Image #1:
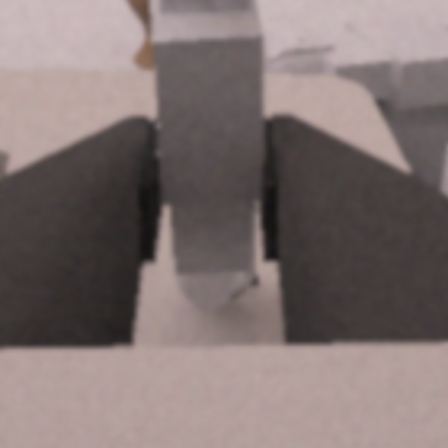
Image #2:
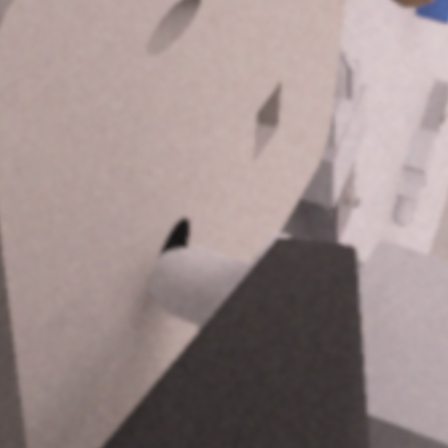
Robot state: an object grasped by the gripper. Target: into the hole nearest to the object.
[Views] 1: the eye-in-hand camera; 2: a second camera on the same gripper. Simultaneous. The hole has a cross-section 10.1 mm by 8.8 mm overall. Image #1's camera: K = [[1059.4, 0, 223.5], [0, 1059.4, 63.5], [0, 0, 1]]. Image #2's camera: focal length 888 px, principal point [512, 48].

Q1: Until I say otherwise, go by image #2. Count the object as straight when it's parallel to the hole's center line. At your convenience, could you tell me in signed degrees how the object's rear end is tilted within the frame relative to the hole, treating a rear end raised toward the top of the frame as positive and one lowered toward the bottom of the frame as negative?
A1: -3°

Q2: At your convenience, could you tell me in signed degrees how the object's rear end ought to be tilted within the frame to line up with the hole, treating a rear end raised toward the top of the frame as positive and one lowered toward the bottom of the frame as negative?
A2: +3°

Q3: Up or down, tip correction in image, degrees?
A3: Down 3°

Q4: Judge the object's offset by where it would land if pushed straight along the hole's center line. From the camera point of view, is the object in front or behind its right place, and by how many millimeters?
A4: In front, 2.9 mm

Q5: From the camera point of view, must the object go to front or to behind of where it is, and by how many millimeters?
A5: To behind, 2.9 mm

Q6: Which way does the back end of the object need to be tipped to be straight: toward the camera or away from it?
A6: The back end needs to be tipped away from the camera.

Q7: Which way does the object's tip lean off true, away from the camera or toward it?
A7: Away

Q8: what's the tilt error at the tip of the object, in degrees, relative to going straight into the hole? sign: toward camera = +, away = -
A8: -10°

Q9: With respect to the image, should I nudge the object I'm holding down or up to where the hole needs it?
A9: up

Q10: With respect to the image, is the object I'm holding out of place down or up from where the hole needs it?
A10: down
